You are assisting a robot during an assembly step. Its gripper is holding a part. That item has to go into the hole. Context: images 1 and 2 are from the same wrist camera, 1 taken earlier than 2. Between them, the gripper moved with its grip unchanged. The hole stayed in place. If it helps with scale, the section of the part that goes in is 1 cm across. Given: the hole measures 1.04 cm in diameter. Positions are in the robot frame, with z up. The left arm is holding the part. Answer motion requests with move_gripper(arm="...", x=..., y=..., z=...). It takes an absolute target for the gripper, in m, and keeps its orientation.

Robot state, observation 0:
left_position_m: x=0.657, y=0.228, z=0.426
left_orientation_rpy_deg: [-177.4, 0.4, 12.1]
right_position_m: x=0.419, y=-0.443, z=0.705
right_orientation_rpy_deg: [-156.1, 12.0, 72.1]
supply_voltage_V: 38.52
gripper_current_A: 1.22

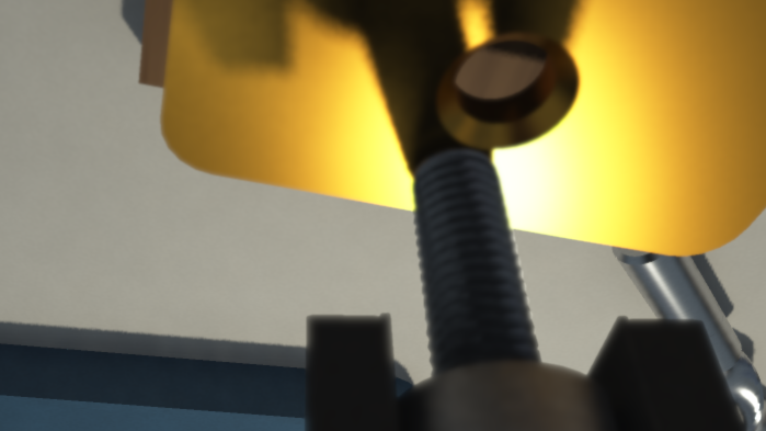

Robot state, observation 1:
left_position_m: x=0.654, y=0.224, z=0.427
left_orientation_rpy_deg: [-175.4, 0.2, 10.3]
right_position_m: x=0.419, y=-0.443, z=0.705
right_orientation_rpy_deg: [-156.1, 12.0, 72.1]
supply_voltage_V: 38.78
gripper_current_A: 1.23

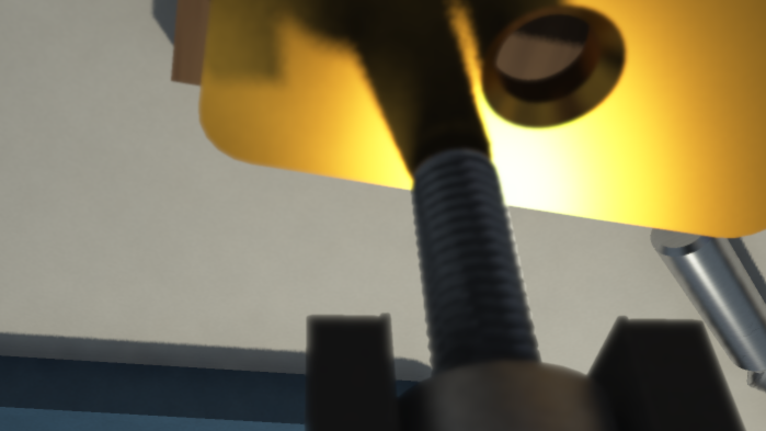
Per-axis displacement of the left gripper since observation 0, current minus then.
x=-0.003, y=-0.004, z=0.001
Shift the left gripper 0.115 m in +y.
move_gripper(arm="left", x=0.654, y=0.339, z=0.427)
